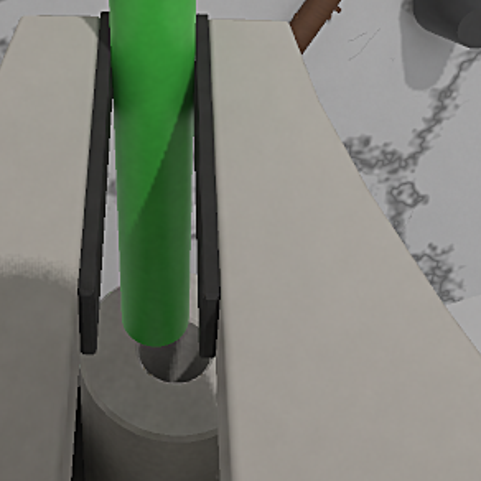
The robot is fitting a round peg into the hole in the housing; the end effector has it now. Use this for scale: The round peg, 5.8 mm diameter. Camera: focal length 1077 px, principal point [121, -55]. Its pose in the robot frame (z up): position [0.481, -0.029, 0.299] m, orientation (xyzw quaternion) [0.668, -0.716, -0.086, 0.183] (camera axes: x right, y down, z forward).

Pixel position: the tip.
[155, 316]

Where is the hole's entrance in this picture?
[174, 348]

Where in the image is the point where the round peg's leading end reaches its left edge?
[121, 315]

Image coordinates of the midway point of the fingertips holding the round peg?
[153, 42]

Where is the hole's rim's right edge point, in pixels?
[211, 350]

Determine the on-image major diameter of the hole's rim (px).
73 px

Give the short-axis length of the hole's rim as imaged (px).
64 px

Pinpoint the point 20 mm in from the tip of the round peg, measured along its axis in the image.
[153, 156]

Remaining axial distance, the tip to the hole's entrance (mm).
8 mm

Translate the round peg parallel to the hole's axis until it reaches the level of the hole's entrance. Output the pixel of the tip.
[154, 370]

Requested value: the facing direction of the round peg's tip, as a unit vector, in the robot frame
[-0.97, -0.02, -0.25]

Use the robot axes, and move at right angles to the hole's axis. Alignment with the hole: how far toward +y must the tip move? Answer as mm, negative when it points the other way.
-2

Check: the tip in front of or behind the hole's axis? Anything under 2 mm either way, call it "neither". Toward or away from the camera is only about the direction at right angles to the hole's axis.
in front

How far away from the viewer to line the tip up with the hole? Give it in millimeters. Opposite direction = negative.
2

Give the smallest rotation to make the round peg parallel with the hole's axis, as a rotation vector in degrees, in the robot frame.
[0, 0, -1]

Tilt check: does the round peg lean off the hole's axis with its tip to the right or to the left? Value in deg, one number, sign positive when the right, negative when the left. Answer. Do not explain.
1

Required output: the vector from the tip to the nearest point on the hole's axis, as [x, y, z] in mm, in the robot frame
[0.5, -2.3, -1.9]

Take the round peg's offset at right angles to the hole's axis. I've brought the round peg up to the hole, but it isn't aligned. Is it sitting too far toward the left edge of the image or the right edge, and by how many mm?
The left edge, 2 mm

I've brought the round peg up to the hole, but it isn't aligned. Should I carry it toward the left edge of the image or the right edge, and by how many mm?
The right edge, 2 mm
